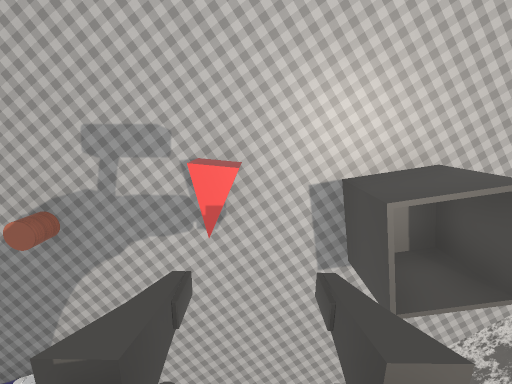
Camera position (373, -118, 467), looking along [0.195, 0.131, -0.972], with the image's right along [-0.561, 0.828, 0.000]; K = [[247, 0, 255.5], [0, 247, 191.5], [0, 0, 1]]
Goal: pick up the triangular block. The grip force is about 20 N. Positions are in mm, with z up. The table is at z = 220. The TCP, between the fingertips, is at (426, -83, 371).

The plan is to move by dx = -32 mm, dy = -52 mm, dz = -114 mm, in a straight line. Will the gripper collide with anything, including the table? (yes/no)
no

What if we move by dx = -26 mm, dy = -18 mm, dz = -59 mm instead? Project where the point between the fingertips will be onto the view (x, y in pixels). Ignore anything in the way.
(253, 185)

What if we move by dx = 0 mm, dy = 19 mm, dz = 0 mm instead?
(288, 304)
